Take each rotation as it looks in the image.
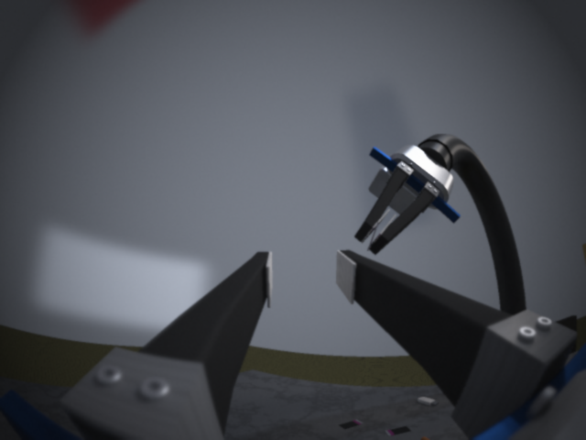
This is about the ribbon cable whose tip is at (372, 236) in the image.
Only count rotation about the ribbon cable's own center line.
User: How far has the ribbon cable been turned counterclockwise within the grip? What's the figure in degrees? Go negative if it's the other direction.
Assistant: 19
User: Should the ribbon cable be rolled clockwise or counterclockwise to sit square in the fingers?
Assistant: clockwise
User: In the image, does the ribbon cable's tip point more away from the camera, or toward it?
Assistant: toward
